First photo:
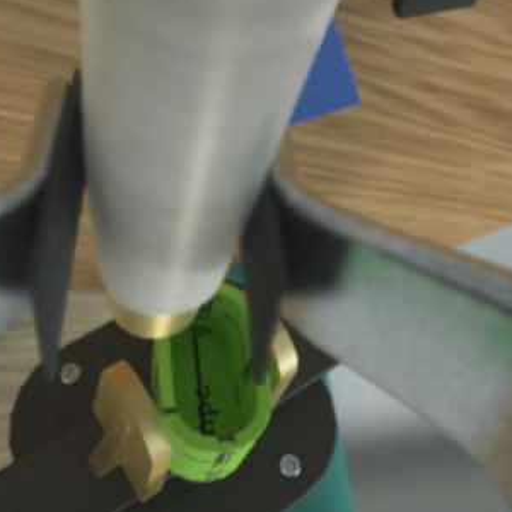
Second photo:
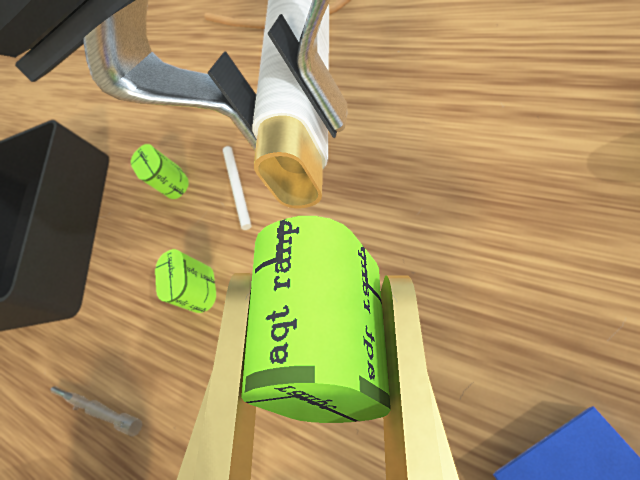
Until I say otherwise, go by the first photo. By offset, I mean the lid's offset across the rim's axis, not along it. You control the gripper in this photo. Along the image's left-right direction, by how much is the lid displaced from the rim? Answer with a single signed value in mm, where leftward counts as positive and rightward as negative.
-14.3 mm

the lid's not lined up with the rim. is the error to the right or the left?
to the right

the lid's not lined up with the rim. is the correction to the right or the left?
to the left

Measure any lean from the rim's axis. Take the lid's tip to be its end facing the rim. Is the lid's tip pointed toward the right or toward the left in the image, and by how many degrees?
Toward the left, 3°

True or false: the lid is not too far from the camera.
True

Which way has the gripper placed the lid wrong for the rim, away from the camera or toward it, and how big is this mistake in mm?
Toward the camera, 1.7 mm.
